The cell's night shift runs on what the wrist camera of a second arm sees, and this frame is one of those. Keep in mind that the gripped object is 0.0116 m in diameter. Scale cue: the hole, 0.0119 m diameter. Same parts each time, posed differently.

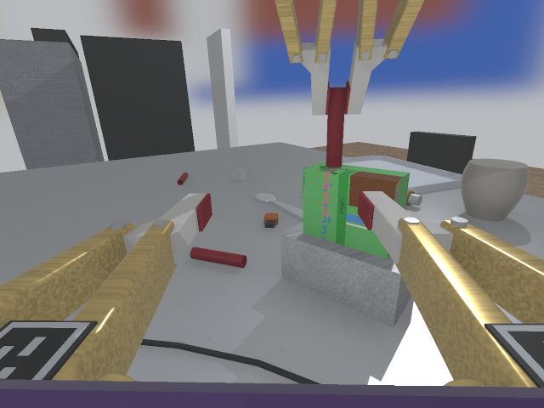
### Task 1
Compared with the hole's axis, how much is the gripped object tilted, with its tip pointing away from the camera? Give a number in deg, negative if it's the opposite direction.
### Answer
0
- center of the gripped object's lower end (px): [333, 166]
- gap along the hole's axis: 0.7 mm

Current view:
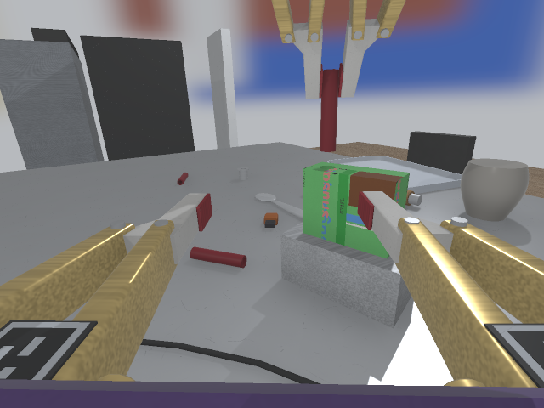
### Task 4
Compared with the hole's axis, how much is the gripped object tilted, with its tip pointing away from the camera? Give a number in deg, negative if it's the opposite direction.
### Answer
-1
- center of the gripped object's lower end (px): [327, 150]
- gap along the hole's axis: 11.9 mm

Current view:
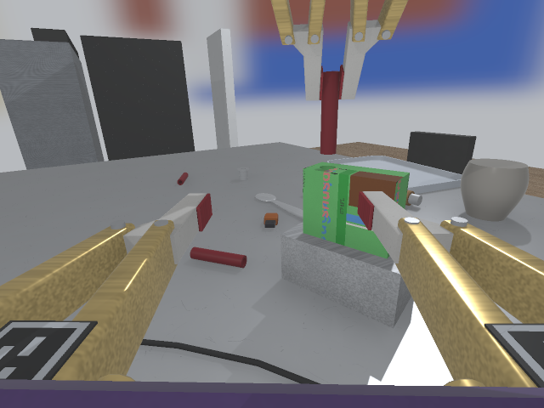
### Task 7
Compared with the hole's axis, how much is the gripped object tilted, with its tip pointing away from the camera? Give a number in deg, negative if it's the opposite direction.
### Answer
0
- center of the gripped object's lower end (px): [328, 153]
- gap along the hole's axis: 10.5 mm

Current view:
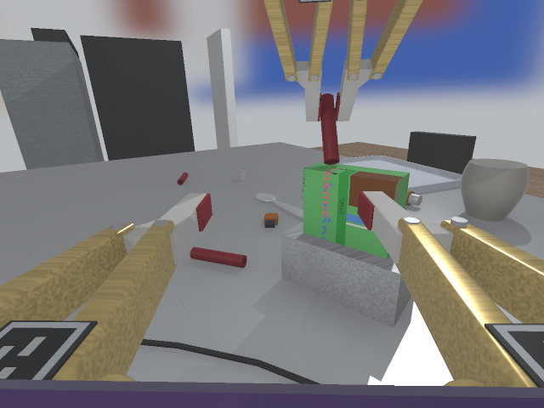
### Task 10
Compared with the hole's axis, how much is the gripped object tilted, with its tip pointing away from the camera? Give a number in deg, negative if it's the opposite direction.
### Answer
-33
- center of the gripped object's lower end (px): [331, 161]
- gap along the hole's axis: 3.3 mm

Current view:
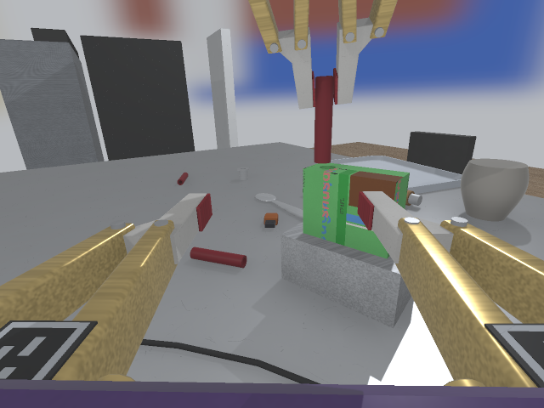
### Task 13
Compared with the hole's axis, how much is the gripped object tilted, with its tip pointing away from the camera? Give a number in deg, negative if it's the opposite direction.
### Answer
0
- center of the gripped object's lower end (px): [322, 161]
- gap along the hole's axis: 6.9 mm

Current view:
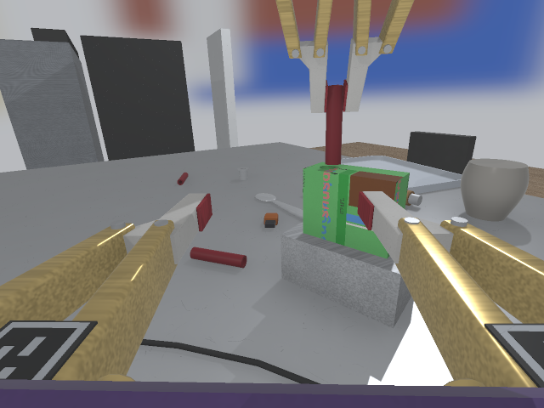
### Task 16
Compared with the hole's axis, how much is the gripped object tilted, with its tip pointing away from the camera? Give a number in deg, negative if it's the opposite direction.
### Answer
-6
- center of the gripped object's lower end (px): [332, 164]
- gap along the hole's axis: 2.1 mm
